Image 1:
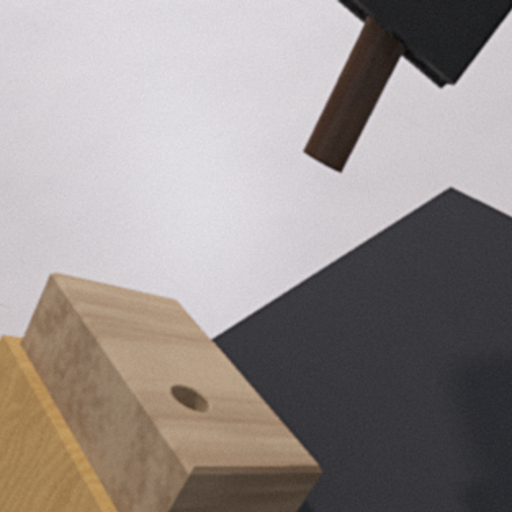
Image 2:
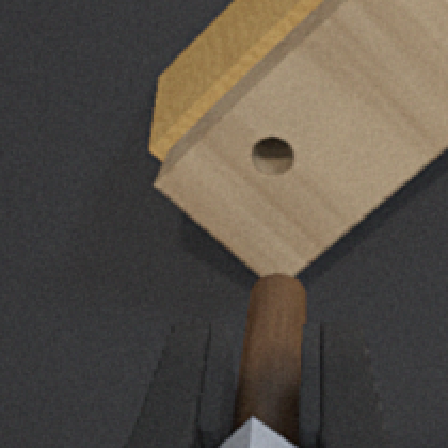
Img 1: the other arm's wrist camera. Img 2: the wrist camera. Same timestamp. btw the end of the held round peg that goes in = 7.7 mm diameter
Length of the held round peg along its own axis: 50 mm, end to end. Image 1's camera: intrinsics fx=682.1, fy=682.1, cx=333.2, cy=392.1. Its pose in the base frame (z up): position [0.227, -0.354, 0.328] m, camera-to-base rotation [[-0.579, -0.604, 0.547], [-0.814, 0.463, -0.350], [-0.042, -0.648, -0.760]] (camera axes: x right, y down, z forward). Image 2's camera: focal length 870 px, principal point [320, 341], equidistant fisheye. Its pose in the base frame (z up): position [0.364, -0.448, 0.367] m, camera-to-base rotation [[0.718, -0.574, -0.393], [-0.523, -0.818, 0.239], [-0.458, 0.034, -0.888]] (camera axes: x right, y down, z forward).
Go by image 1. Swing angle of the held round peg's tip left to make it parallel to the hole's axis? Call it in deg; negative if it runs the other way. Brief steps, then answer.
Tip at [322, 162]
20 mm back along its center line: [379, 48]
If it were straight, that would be at [383, 50]
The difference has a component of 5.3 px left
At about 6.26 px/mm, that's 5.3 / 6.26 = 0.8 mm
Its back end leans asin(0.8 / 20) = 2° that way, so its tip points right
So: 2

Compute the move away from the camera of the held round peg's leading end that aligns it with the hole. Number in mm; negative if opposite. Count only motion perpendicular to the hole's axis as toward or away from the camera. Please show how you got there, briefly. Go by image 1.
Image 1: tip at [322, 162], hole at [191, 398]
Image 2: tip at [278, 298], hole at [272, 157]
Let g be the gap along the axis, d the offset away from image 1's camera, and s the offset to the right in image 1
s ≈ 0.2 mm
In image 1 it looks 46.4 mm out along the axis: 0.9 g + 0.44 d = 46.4
In image 2 it looks 3.2 mm across the axis (right is positive): 0.99 d + 0.15 s = 3.2
Solving: g = 50.0 mm, d = 3.2 mm
So: -3.2
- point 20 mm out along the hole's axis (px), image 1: [238, 312]
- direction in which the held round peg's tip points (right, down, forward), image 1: [-0.47, 0.81, 0.35]
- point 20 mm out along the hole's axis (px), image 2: [266, 202]
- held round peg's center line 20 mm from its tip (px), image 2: [270, 381]
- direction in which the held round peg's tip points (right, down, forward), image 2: [0.00, -0.53, 0.85]
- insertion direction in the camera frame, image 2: [0.00, -0.56, 0.83]
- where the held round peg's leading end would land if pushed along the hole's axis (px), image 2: [289, 158]
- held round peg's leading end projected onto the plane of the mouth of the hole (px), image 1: [195, 392]
